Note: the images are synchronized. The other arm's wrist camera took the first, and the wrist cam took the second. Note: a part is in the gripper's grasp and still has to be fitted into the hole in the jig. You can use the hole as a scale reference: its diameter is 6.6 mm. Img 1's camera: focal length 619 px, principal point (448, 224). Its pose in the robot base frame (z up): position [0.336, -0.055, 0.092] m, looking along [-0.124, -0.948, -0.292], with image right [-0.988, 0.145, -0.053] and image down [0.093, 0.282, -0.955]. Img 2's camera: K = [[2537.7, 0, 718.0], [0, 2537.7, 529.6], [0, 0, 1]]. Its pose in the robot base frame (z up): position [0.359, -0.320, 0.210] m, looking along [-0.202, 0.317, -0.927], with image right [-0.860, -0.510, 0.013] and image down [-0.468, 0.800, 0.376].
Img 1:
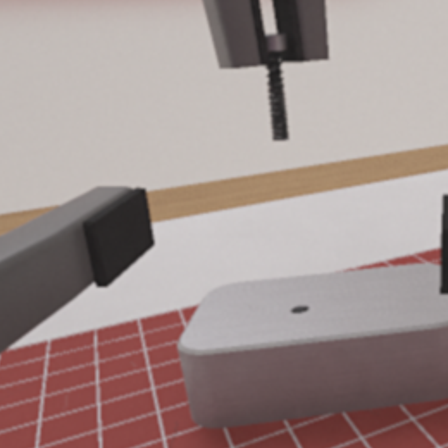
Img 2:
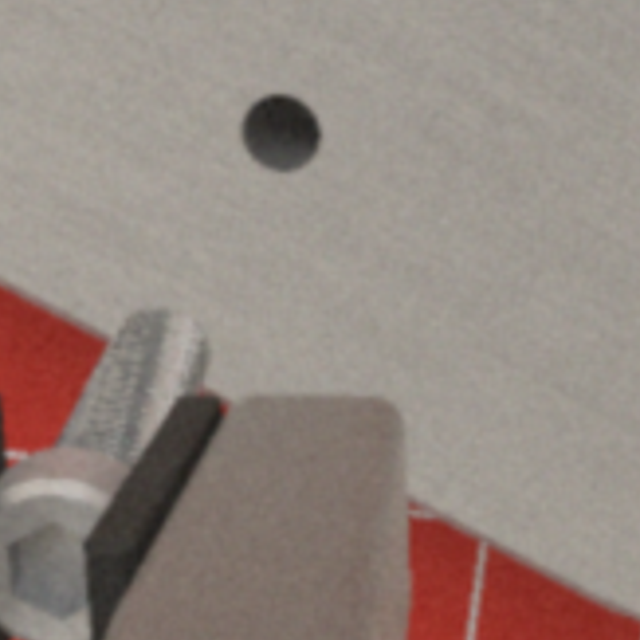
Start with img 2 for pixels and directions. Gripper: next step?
Move the part 1.6 mm left and 0.6 mm down in the image. Then slide it straight in.
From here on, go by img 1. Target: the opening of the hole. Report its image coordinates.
(299, 309)
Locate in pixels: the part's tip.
(281, 140)
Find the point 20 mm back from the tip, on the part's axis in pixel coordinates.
(275, 77)
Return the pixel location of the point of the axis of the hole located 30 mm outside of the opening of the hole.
(289, 228)
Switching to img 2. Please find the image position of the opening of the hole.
(281, 133)
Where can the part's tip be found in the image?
(162, 349)
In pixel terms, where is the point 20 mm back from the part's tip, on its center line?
(104, 471)
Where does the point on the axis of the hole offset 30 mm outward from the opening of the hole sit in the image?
(220, 229)
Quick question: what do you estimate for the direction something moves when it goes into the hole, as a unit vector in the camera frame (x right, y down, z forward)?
[-0.01, -0.38, 0.93]
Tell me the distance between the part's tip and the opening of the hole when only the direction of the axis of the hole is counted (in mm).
59.8
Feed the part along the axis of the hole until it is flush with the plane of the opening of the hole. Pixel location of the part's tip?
(299, 126)
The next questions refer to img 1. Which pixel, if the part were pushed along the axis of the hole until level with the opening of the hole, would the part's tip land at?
(303, 307)
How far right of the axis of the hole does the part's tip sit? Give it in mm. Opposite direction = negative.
1.2
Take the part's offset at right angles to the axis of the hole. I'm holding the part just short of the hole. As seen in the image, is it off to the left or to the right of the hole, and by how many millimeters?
To the right, 1.2 mm
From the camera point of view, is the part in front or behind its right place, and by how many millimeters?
Behind, 1.2 mm
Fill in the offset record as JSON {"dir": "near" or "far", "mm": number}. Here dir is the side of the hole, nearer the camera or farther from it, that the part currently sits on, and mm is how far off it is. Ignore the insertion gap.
{"dir": "far", "mm": 1.2}
